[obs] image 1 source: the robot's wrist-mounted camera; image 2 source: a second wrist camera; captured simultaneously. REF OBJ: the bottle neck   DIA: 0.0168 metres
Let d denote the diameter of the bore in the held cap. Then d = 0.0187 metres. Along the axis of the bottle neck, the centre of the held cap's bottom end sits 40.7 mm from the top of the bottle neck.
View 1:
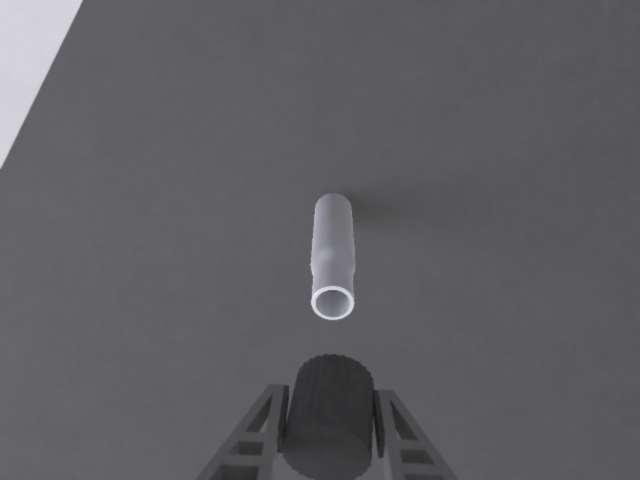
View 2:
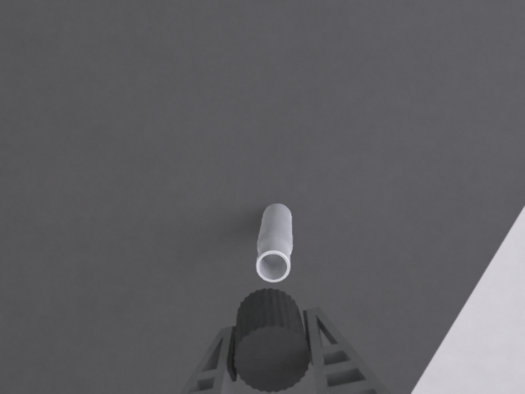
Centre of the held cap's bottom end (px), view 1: [335, 382]
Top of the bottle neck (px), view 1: [332, 303]
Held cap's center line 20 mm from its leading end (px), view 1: [327, 439]
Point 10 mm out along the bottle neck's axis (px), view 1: [332, 320]
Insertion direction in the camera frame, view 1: [0.03, -0.51, 0.86]
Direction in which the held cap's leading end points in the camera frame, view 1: [0.13, -0.50, 0.86]
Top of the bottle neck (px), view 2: [273, 266]
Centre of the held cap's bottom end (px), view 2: [268, 317]
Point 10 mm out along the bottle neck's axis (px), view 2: [272, 276]
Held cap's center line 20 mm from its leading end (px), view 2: [271, 350]
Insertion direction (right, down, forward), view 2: [0.06, -0.25, 0.97]
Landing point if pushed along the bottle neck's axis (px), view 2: [272, 270]
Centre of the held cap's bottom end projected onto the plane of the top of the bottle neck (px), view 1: [335, 300]

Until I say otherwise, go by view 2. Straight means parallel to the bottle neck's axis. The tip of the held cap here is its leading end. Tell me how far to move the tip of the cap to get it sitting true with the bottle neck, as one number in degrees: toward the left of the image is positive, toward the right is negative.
-5.5°

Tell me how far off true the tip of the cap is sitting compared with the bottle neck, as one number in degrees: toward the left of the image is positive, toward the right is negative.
5.5°

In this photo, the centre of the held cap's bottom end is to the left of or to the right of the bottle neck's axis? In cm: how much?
0.0 cm

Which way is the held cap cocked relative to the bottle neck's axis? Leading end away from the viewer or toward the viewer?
Away
